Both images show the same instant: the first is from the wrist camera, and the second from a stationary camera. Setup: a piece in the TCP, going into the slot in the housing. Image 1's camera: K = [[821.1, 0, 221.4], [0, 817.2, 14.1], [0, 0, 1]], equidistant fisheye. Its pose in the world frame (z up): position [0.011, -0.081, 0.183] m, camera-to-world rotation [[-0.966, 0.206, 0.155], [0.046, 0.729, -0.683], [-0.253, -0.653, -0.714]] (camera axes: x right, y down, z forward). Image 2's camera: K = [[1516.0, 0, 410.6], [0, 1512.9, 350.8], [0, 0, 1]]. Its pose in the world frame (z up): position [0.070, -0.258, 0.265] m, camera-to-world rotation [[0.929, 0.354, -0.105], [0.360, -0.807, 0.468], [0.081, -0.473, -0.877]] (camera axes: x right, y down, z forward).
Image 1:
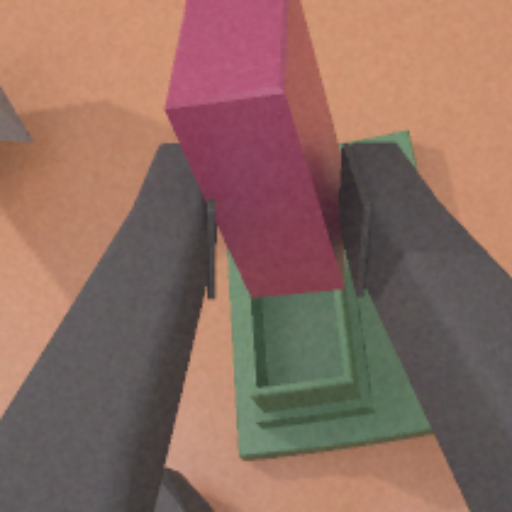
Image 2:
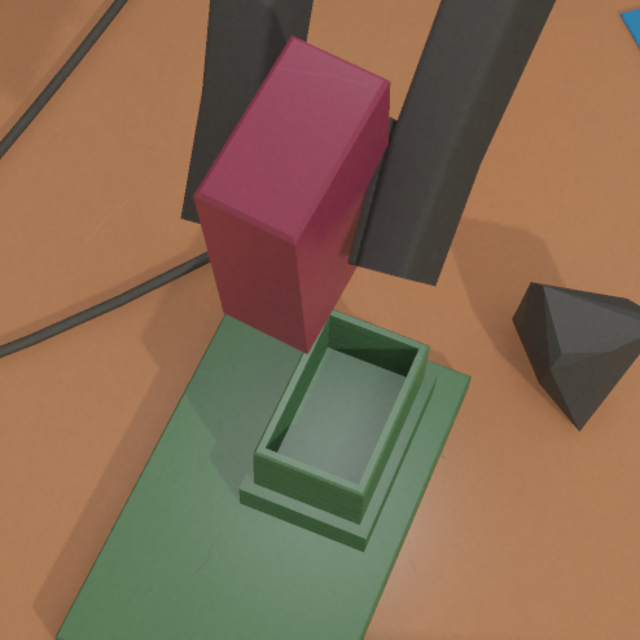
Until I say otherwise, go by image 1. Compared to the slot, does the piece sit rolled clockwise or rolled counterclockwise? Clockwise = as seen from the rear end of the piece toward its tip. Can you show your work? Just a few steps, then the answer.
Across its tip, its midline runs from (260, 232) to (340, 223)
Matched to the slot, that would run from (260, 235) to (340, 221)
So it's rolled about 5° clockwise
Final answer: Clockwise
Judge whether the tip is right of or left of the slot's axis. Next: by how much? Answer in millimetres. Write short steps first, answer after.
Tip at (300, 228), slot at (293, 316)
Gap along the axis ≈ 38.8 mm
Pushed straight in, it lands at (333, 311)
Its miss has a component of 38.1 px right
Scale that way ≈ 4.94 px/mm
Offset = 38.1 / 4.94 = 7.7 mm
Final answer: Right, 7.7 mm
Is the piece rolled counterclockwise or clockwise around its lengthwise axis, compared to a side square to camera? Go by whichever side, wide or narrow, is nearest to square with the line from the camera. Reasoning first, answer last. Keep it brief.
Across its tip, its midline runs from (260, 232) to (340, 223)
Square to the camera, that would run from (261, 241) to (339, 215)
So it's rolled about 16° clockwise
Final answer: Clockwise
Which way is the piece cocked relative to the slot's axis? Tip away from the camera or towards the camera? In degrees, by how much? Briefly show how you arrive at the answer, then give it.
If it were straight, the piece would be seen about 29° from end-on
It's seen about 38° from end-on
Its rear end leans 38 - 29 = 9° away from the camera, so its tip points towards the camera
Final answer: Towards, 9 degrees
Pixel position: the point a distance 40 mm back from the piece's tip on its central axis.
(237, 46)
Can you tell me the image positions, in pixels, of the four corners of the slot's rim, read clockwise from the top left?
(247, 260), (328, 247), (344, 375), (256, 388)
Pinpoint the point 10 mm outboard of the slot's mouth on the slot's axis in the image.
(284, 298)
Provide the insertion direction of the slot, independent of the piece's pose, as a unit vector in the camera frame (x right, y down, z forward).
[0.25, 0.65, 0.71]
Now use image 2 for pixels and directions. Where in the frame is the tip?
(306, 264)
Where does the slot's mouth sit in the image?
(343, 397)
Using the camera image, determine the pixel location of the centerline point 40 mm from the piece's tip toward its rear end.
(294, 147)
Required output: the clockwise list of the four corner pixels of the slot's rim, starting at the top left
(329, 314), (419, 348), (358, 484), (265, 448)
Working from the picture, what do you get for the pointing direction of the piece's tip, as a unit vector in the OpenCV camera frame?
[-0.03, 0.33, 0.95]
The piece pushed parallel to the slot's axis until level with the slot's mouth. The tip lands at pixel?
(301, 379)
